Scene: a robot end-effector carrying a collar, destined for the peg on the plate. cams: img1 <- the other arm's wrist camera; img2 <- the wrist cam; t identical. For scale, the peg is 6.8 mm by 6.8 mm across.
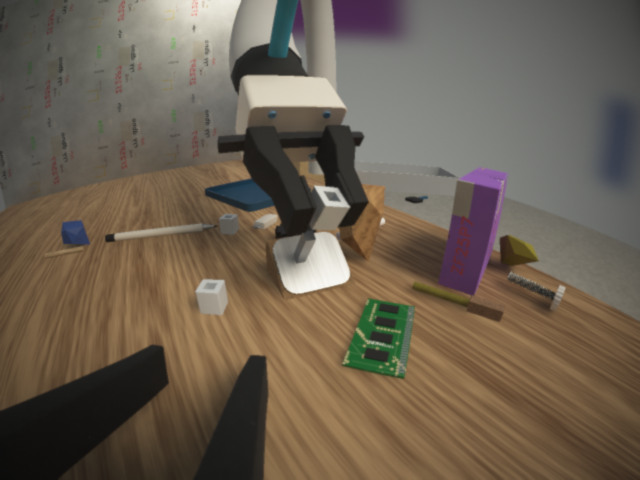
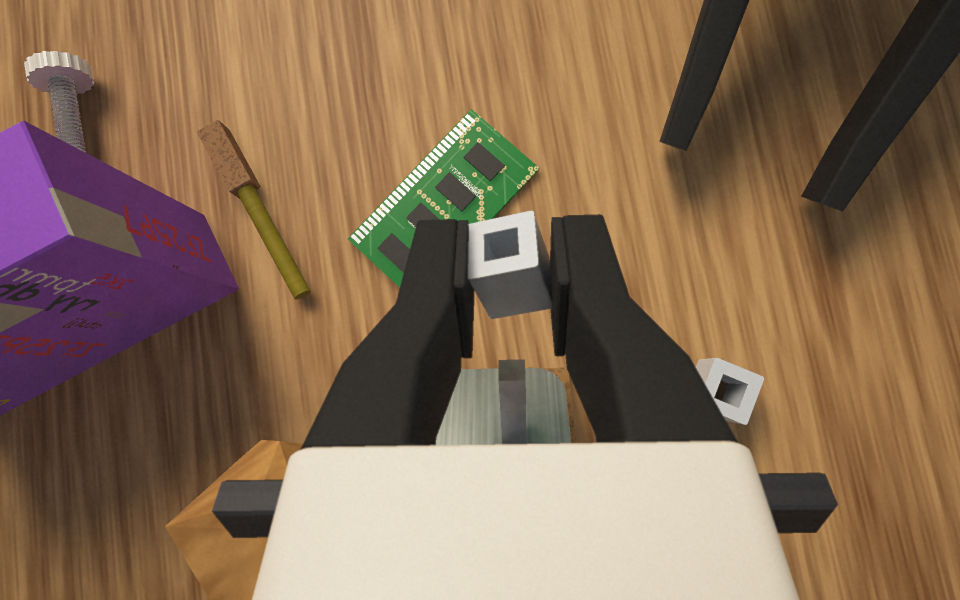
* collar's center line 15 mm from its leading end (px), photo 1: [330, 198]
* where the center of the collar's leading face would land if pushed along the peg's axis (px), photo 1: [308, 243]
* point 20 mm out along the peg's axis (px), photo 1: [317, 216]
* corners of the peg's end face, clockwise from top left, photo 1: [302, 231], [312, 230], [316, 239], [305, 241]
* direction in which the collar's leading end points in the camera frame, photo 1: [-0.41, 0.67, 0.62]
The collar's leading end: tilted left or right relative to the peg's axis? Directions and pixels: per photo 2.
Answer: right
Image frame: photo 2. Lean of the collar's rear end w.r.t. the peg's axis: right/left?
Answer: left
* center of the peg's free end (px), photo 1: [309, 235]
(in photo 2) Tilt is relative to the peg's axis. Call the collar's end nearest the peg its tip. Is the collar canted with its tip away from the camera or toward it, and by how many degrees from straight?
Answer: Tip away from the camera, 11°
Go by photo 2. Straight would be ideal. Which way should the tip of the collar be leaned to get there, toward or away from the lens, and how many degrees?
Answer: Toward the lens, 11°
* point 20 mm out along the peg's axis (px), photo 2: [510, 316]
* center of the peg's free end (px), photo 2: [511, 370]
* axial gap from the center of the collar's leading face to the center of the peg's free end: 24.7 mm
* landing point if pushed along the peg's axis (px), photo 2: [521, 355]
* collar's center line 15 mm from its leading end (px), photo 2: [503, 248]
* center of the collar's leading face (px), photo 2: [520, 287]
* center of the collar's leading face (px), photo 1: [318, 219]
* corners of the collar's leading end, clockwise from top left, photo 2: [488, 267], [549, 255], [554, 308], [489, 320]
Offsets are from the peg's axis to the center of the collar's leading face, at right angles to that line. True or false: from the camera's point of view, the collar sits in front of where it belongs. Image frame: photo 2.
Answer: False
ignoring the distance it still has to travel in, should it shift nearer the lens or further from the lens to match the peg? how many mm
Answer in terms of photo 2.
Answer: nearer the lens, 4.9 mm
